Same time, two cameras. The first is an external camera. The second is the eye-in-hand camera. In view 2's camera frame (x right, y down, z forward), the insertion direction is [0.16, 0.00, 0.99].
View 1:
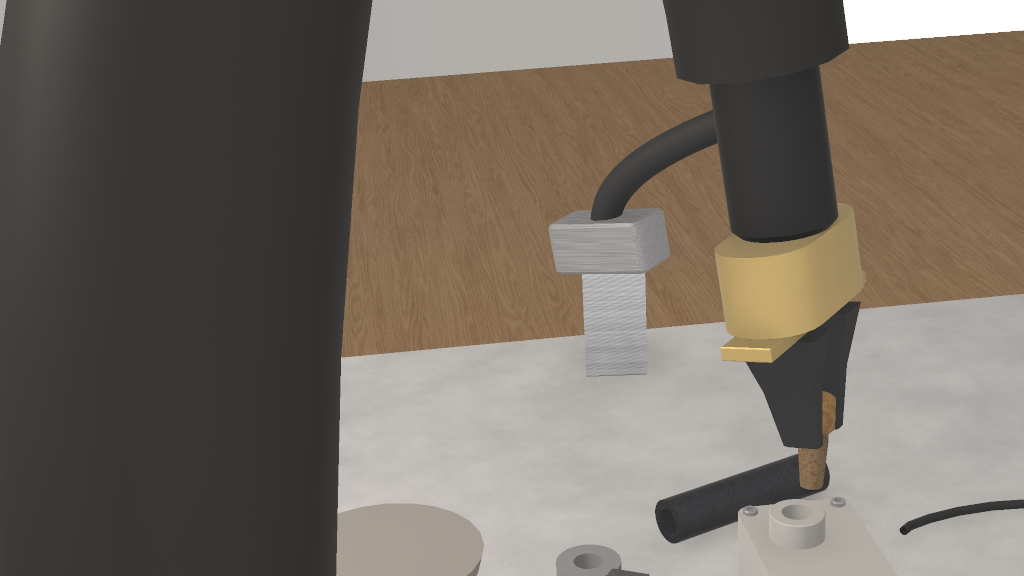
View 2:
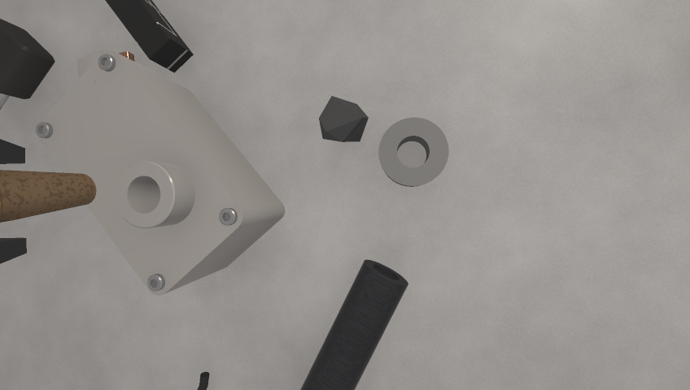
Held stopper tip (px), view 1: (811, 485)
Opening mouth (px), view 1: (797, 512)
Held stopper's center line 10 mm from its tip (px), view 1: (812, 463)
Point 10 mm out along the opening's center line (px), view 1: (797, 491)
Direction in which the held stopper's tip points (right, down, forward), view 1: [0.02, 0.96, 0.26]
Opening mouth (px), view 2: (143, 194)
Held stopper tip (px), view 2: (82, 189)
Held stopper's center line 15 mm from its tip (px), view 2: (26, 193)
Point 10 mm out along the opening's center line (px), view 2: (118, 194)
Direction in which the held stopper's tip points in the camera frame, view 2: [0.14, -0.10, 0.99]
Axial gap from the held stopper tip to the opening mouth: 1.6 cm
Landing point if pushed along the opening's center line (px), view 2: (126, 190)
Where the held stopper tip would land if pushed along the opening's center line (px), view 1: (810, 517)
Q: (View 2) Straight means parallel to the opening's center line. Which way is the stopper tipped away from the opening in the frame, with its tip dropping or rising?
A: rising
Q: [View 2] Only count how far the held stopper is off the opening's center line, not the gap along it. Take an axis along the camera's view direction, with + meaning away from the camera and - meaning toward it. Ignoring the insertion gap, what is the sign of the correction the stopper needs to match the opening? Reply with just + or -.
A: -
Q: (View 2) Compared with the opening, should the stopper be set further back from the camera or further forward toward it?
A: Further forward
